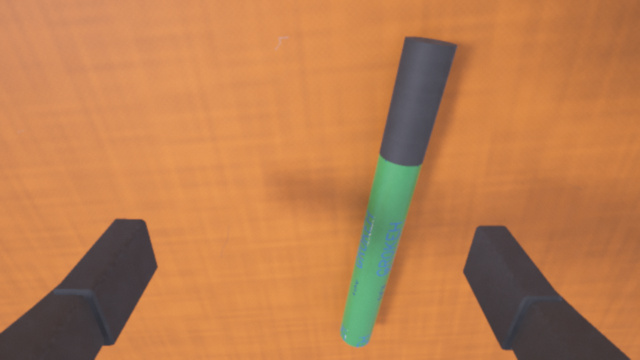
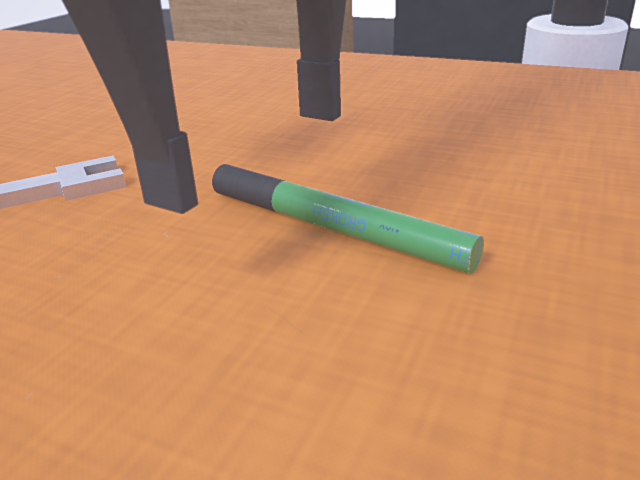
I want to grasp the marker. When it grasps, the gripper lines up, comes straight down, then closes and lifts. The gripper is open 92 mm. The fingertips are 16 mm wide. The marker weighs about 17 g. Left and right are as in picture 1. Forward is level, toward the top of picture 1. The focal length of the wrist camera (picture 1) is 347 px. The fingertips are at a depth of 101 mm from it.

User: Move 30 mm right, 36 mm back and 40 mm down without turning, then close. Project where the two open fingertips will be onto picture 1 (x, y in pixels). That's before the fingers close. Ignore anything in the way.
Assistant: [278, 249] and [485, 252]

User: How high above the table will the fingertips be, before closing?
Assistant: 5 mm

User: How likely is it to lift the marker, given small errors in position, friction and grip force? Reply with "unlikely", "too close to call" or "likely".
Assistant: likely

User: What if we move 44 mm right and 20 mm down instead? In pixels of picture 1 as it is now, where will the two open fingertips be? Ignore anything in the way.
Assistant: [307, 205] and [574, 210]

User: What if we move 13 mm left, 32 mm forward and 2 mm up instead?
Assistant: [62, 147] and [446, 155]

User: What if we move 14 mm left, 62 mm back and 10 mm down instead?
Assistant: [165, 348] and [394, 351]
